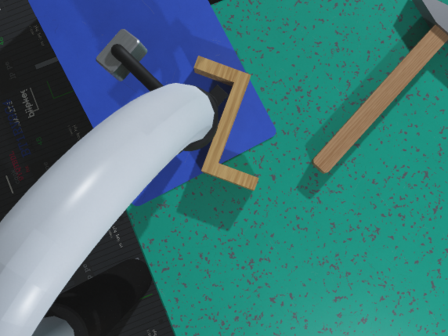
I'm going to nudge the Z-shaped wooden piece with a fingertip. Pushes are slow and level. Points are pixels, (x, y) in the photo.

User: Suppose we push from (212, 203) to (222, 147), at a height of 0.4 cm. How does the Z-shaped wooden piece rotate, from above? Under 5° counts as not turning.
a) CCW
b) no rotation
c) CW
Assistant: b
